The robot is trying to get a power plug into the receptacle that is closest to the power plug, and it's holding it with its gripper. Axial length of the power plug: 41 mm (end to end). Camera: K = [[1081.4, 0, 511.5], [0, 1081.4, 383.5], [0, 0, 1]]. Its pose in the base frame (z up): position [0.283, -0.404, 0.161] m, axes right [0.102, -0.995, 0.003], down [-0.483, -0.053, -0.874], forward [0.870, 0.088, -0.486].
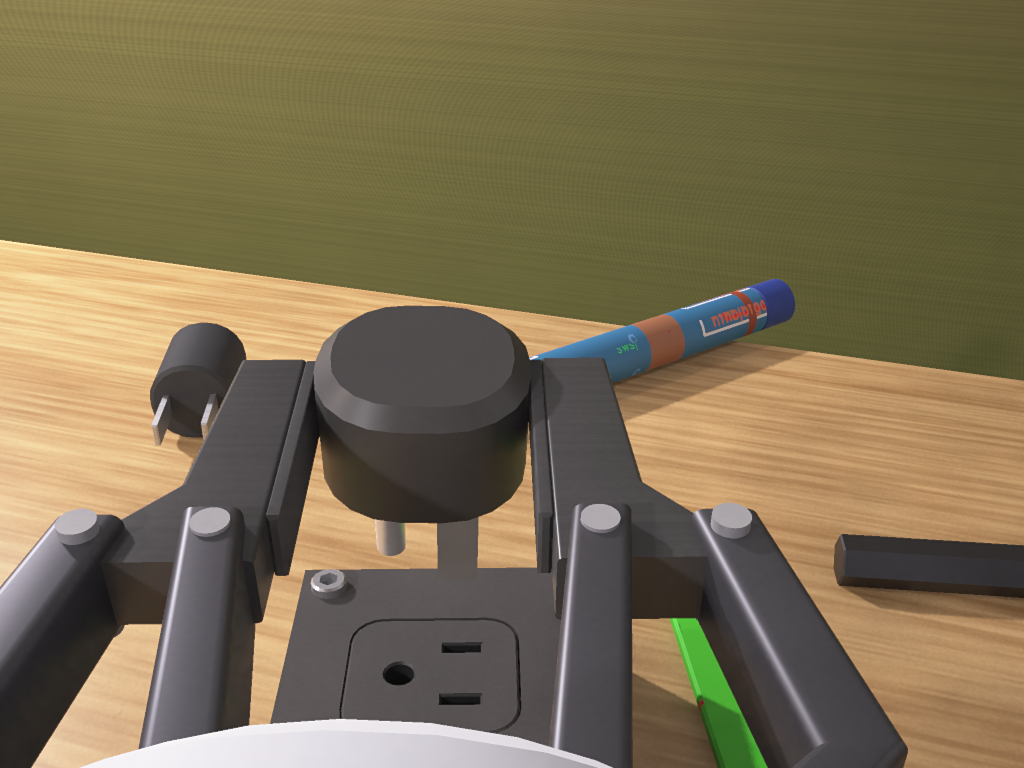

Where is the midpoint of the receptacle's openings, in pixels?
(432, 672)
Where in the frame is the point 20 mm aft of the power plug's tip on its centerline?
(425, 460)
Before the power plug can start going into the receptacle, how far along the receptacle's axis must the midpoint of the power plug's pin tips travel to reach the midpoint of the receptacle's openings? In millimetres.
27.8 mm
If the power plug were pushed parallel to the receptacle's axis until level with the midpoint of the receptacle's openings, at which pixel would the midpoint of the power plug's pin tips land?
(432, 673)
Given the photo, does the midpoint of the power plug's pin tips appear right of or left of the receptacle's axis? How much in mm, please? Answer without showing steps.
0.0 mm
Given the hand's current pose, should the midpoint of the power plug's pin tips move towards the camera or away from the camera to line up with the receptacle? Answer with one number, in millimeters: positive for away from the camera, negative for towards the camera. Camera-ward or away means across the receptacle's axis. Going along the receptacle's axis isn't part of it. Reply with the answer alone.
0.1
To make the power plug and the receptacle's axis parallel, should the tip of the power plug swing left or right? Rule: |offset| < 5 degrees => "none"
none
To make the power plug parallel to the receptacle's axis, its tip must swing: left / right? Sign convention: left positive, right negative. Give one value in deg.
-1
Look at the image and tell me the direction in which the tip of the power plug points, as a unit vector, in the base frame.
[0.19, 0.05, -0.98]
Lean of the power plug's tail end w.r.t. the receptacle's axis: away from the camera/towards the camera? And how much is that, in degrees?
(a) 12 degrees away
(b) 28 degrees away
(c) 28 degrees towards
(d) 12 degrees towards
d
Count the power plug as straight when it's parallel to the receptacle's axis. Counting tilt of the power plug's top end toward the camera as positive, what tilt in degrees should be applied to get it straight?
-12°
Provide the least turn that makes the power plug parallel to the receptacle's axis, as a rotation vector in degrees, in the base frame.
[-3, 11, 0]
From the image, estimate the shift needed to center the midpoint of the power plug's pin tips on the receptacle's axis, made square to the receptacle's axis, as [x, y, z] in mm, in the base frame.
[0.1, 0.0, 0.0]
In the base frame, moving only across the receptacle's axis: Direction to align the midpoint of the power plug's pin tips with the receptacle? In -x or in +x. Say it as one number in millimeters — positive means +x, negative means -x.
0.1
